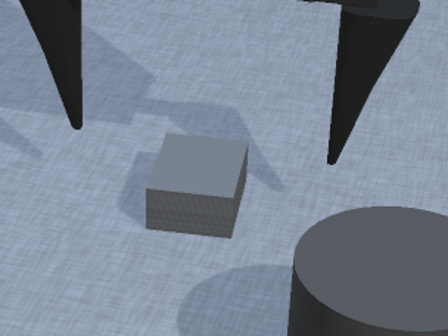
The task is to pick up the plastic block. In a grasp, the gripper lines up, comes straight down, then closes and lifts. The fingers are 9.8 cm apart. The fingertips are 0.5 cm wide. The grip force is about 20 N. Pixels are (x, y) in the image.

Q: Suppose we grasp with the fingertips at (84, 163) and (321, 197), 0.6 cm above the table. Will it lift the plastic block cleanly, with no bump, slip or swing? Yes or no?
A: Yes
